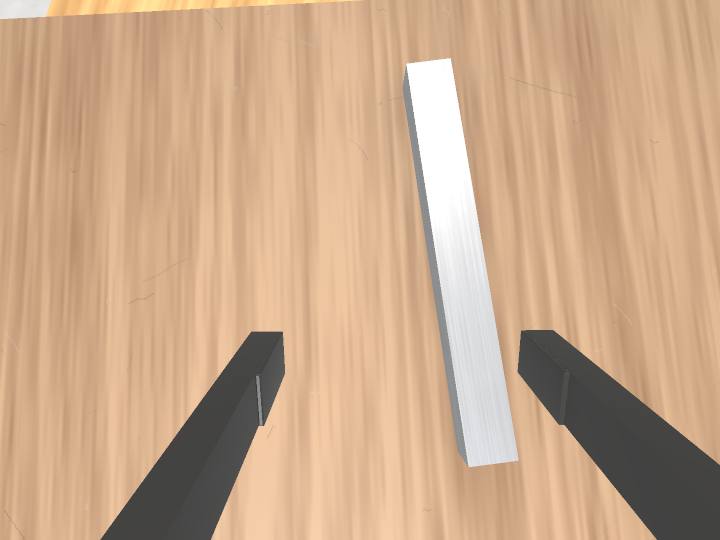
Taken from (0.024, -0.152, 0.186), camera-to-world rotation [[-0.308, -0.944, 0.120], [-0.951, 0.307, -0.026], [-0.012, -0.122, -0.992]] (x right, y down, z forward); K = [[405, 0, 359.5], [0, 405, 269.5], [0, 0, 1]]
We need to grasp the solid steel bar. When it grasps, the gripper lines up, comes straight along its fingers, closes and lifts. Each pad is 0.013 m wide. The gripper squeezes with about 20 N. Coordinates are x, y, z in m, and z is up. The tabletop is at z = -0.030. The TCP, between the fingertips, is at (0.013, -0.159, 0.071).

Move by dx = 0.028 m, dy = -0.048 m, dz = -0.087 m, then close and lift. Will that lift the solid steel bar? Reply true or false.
true

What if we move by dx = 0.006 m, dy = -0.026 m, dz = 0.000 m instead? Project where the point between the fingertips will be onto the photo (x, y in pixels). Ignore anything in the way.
(482, 303)

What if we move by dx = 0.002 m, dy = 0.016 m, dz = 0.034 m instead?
(334, 383)

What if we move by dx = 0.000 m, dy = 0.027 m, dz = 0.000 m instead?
(308, 382)

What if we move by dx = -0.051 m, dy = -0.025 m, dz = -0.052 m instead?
(491, 446)

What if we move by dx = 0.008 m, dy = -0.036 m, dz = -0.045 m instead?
(470, 295)

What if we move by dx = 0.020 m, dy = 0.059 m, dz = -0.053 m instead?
(238, 339)

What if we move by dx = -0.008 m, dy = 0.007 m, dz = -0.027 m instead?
(381, 376)
